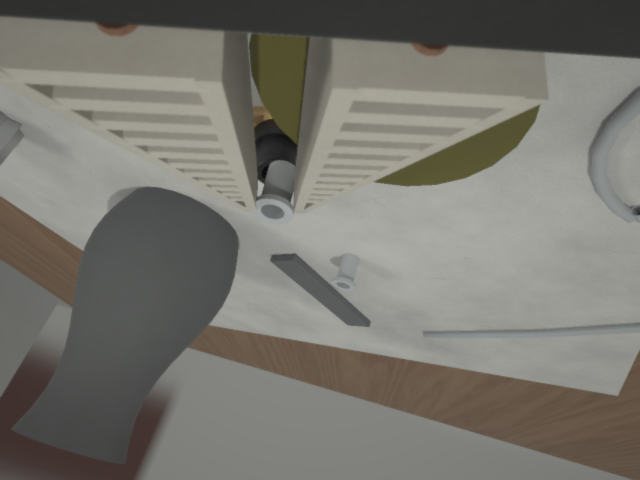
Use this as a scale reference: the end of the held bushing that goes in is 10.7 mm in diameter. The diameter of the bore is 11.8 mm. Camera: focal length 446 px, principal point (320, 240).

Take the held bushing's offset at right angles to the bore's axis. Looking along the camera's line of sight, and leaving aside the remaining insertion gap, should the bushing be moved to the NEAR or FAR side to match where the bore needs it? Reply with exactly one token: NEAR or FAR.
FAR
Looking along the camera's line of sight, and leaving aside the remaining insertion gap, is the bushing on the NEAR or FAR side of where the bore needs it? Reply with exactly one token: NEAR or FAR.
NEAR
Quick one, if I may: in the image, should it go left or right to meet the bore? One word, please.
left
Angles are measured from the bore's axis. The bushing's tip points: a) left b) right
b
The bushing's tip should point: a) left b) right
a
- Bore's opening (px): (276, 173)
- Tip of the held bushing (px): (283, 170)
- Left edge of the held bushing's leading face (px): (269, 168)
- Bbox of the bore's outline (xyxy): [261, 163, 290, 183]
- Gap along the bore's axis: 8.4 mm
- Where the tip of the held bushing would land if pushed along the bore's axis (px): (283, 153)
